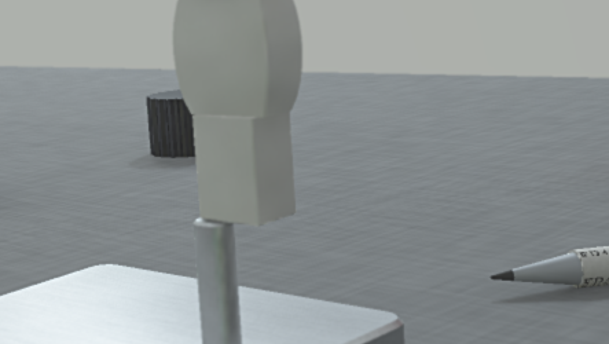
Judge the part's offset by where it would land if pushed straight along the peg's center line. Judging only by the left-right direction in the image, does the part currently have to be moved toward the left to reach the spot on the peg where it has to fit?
Yes

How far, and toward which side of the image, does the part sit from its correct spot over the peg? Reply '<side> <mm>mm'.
right 5.4mm
